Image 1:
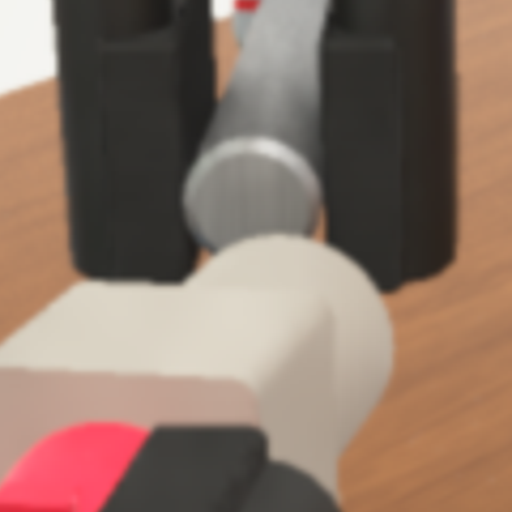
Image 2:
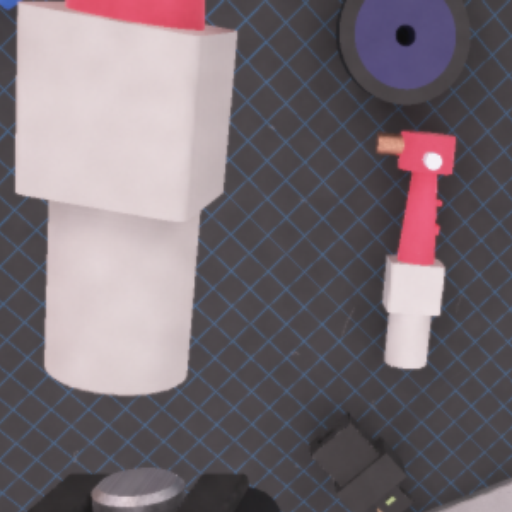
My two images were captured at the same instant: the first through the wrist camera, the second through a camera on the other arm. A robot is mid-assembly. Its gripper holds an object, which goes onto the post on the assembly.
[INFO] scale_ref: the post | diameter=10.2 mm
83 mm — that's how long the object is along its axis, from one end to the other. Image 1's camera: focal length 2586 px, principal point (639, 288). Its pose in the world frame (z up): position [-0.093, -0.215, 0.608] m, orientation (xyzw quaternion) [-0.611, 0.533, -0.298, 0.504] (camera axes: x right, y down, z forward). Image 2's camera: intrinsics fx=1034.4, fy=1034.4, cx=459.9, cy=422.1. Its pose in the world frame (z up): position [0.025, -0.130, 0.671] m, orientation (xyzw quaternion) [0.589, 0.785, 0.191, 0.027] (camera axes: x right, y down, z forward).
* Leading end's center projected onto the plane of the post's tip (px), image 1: (297, 290)
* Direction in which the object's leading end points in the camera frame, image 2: [-0.17, 0.91, 0.37]
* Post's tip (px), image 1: (252, 207)
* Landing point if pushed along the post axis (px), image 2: (127, 460)
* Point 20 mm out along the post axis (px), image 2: (118, 307)
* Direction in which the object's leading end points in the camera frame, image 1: [0.12, -0.27, 0.96]
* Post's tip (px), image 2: (137, 481)
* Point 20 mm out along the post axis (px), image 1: (225, 294)
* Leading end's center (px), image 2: (117, 370)

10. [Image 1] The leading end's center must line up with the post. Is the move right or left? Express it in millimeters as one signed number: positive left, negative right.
4.8

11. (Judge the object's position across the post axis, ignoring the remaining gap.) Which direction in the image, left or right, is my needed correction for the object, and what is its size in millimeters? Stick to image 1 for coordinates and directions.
Left, 4.8 mm
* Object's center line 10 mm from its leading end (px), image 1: (248, 383)
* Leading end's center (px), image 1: (286, 340)

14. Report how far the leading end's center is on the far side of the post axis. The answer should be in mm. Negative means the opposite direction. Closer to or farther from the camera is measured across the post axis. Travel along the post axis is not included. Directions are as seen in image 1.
5.4

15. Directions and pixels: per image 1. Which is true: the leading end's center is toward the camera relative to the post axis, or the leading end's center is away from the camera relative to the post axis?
Away
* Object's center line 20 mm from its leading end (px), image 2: (126, 197)
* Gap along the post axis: 11.1 mm

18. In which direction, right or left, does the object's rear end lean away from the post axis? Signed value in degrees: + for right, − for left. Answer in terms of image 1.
-10

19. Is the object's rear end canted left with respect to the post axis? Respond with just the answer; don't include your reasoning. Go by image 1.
Yes
